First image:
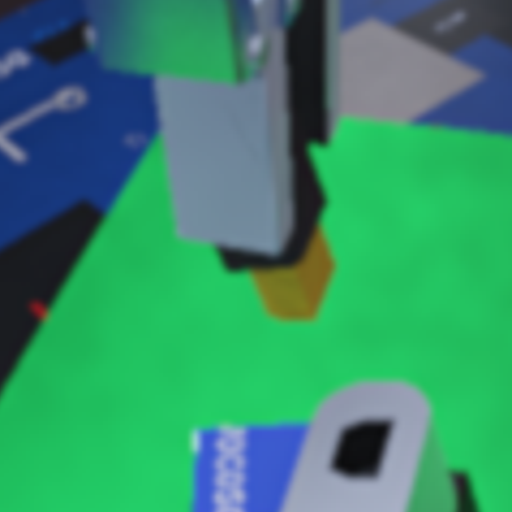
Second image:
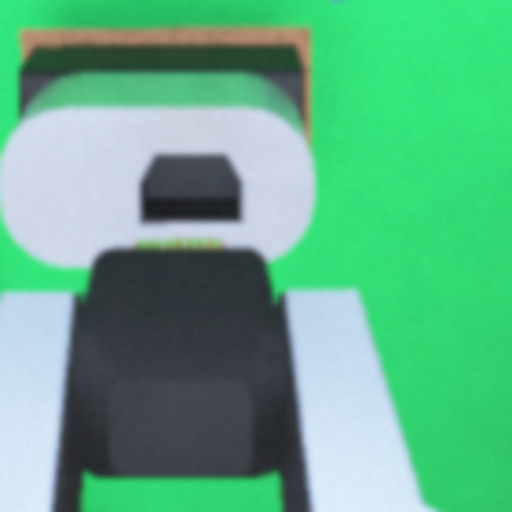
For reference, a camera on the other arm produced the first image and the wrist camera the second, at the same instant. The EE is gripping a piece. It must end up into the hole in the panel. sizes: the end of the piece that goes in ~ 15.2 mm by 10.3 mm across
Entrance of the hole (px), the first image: [360, 448]
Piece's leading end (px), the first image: [301, 295]
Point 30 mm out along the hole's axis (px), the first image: [323, 345]
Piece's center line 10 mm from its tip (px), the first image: [284, 253]
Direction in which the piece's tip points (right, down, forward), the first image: [0.21, 0.74, 0.64]
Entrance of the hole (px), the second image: [191, 188]
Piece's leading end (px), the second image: [179, 276]
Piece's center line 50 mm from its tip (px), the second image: [180, 423]
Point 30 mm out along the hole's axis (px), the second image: [188, 246]
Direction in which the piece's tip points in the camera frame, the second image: [-0.03, -0.11, 0.99]
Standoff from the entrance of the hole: 43.9 mm
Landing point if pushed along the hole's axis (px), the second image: [184, 186]
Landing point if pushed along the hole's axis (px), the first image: [358, 451]
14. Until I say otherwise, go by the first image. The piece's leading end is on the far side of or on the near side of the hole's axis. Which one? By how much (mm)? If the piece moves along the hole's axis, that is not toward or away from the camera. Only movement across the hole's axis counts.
Near side, 0.7 mm
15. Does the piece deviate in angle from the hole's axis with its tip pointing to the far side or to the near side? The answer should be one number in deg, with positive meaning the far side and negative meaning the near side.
-2
